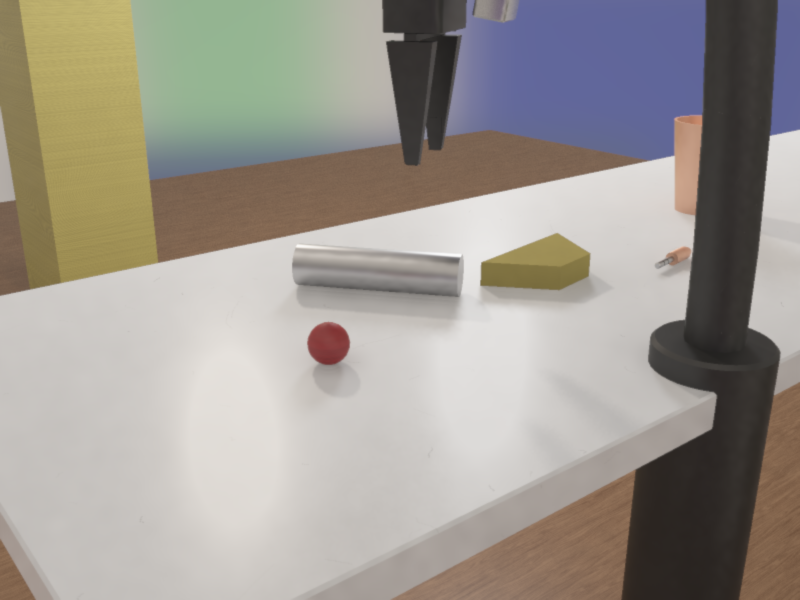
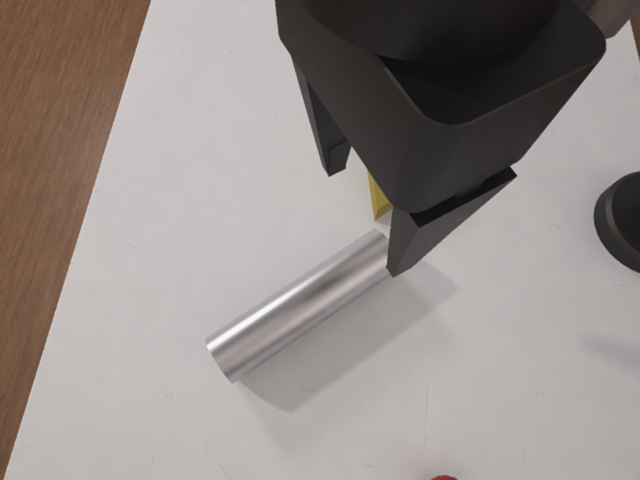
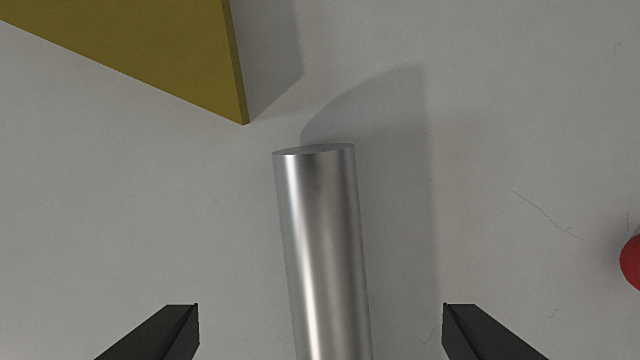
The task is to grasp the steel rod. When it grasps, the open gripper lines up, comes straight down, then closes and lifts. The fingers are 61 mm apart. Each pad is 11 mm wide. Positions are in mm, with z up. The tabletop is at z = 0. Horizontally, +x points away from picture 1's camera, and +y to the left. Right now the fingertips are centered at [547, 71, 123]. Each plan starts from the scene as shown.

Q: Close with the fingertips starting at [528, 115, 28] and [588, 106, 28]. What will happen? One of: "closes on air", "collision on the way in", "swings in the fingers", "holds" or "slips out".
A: slips out

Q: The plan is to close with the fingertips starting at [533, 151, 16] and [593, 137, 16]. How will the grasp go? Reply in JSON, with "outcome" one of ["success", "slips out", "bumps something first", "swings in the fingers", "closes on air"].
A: {"outcome": "swings in the fingers"}

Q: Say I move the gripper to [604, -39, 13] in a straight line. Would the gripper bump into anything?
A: Yes

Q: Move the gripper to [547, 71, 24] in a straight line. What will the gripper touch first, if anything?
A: Nothing
